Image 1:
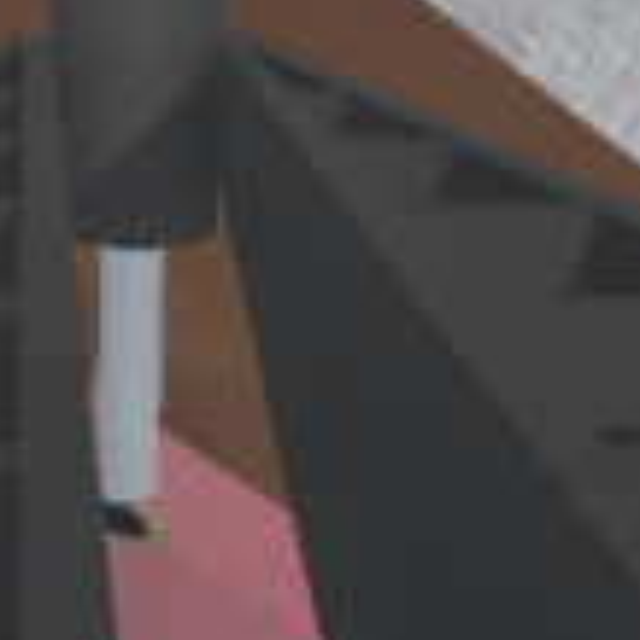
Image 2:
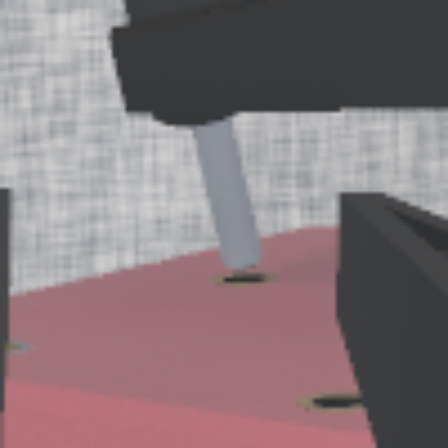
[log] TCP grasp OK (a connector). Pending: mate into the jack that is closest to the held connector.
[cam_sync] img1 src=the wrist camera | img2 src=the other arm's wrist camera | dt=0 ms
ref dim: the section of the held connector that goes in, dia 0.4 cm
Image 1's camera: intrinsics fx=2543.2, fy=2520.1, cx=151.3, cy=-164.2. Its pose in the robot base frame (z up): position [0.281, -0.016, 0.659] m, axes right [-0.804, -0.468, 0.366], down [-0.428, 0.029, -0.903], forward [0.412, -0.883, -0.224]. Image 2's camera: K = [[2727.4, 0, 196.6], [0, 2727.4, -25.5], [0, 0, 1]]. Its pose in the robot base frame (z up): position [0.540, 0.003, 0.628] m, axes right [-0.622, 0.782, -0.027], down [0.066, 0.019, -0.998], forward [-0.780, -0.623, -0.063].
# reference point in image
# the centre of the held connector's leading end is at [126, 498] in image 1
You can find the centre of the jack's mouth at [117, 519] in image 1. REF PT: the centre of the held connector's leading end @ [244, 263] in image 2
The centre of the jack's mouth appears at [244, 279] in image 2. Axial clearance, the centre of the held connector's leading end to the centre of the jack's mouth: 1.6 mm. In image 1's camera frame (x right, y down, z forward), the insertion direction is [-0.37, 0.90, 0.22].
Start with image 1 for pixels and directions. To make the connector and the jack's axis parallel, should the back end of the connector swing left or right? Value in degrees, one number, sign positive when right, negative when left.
21.3
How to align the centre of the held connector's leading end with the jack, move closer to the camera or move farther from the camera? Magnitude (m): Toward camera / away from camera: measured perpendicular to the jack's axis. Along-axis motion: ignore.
0.0000 m
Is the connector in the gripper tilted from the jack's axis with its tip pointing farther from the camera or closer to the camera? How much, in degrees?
4.3 deg closer
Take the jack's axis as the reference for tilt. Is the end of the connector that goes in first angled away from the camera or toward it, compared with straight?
toward
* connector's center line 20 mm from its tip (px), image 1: [132, 196]
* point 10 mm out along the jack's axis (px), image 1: [174, 387]
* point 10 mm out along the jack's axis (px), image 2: [242, 177]
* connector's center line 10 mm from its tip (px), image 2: [223, 173]
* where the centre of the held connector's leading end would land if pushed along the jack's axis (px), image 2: [244, 279]
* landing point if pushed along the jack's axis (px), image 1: [117, 519]
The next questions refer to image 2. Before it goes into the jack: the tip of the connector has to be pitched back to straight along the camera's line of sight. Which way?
Toward the lens
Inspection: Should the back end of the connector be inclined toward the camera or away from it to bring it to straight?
The back end should be inclined 19.2° away from the camera.
